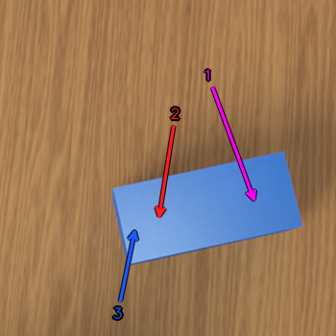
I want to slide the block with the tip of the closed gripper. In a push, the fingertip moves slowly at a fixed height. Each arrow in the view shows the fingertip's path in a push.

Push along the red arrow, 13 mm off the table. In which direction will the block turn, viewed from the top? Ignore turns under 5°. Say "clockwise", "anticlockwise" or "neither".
anticlockwise
